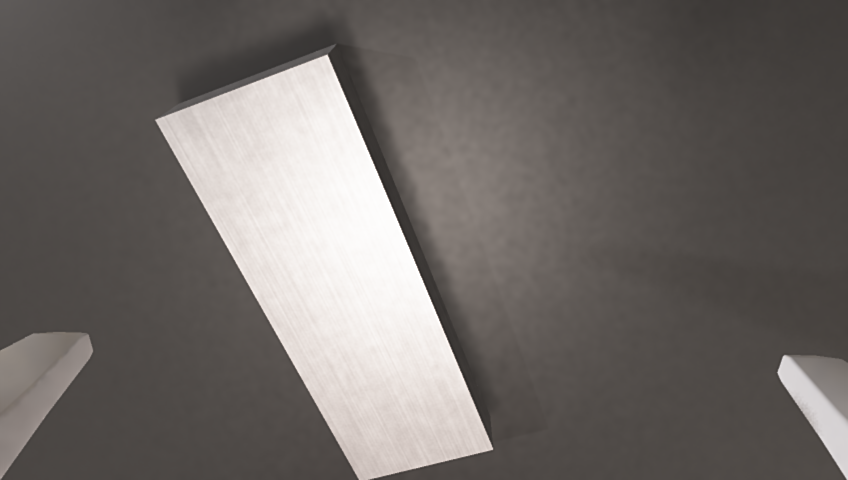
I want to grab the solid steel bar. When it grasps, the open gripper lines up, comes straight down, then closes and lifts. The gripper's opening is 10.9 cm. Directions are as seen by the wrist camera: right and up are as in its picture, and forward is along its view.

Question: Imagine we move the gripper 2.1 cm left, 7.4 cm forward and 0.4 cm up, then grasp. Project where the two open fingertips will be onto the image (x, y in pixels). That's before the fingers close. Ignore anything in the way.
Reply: (157, 284) and (549, 296)

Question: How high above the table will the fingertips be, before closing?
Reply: 0.6 cm

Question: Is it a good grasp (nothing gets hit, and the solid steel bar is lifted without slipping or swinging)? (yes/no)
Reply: yes
